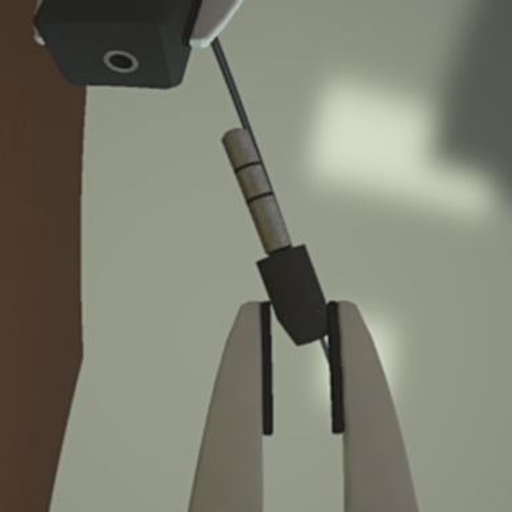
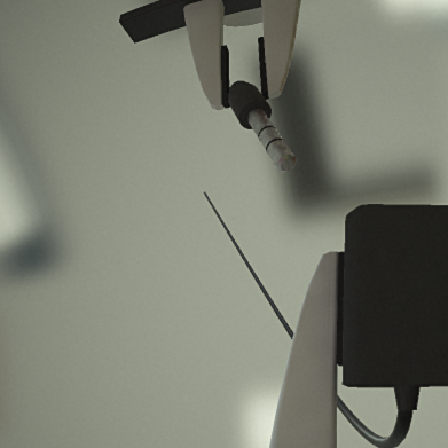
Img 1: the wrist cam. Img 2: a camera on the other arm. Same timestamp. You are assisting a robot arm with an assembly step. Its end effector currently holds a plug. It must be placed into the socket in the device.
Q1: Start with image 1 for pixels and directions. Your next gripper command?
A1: Tilt the plug's tail end 32.2° left and 3.0° to the near side, pivoting on its leading end. Shift the plug 31 mm left and 12 mm to the far side. Then guide it straight in.
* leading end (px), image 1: (232, 132)
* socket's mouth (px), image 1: (120, 61)
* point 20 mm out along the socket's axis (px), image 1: (99, 123)
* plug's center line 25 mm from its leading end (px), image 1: (272, 232)
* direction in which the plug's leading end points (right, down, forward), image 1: [-0.35, -0.93, -0.09]
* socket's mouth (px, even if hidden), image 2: (403, 231)
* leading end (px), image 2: (287, 165)
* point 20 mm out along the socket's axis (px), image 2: (401, 168)
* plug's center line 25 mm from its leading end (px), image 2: (259, 122)
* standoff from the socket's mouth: 20 mm
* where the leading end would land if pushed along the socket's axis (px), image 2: (281, 228)
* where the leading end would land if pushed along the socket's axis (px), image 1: (246, 65)
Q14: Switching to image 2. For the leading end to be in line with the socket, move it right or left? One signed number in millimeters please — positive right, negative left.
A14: 33
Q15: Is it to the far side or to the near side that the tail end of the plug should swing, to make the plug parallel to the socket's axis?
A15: near side
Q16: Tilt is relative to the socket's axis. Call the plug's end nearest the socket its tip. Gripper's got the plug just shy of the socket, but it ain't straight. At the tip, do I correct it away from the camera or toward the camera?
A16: Away
